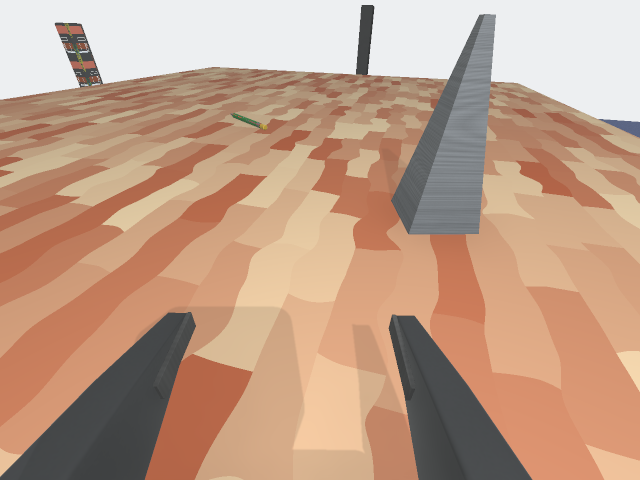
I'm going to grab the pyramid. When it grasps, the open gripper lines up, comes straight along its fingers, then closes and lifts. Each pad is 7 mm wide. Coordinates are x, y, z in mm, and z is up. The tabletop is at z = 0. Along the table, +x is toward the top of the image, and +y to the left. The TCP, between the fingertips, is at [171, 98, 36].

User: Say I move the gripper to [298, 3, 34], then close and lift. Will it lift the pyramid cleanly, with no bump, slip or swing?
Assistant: Yes.

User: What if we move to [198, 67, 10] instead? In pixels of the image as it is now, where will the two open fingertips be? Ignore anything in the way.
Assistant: [292, 308] and [434, 310]

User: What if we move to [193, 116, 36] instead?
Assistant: [167, 274] and [334, 276]

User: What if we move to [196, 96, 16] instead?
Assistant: [227, 302] and [375, 304]

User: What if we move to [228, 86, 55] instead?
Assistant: [252, 193] and [396, 196]

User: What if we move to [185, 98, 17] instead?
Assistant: [216, 321] and [376, 323]

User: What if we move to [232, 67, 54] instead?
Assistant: [295, 192] and [434, 195]
